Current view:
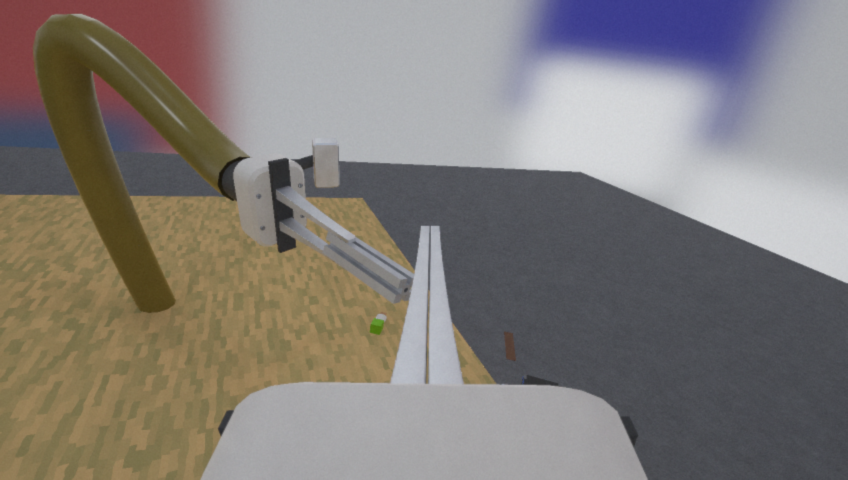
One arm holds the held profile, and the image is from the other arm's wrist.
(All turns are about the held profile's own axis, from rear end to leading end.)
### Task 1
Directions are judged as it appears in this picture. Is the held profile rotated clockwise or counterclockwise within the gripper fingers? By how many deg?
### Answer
Clockwise, 18°
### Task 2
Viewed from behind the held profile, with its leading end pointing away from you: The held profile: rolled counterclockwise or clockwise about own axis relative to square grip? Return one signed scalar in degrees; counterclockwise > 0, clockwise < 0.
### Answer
18
